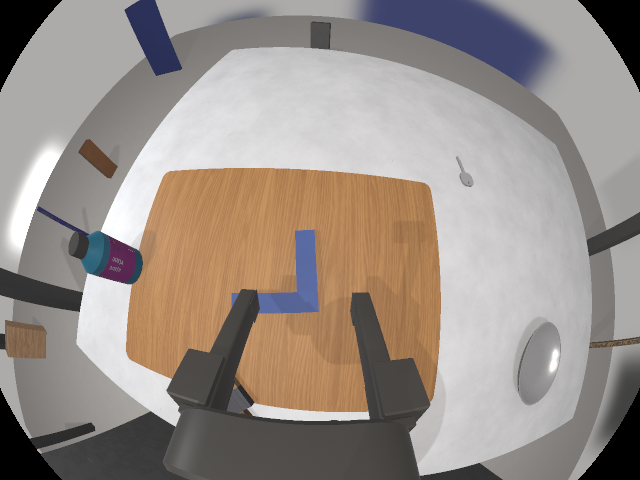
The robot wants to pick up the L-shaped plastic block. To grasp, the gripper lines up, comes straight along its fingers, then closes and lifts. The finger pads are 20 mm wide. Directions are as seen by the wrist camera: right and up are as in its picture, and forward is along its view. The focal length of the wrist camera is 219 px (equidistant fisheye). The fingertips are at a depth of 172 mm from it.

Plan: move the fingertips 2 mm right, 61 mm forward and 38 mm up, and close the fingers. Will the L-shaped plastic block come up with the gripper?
Yes
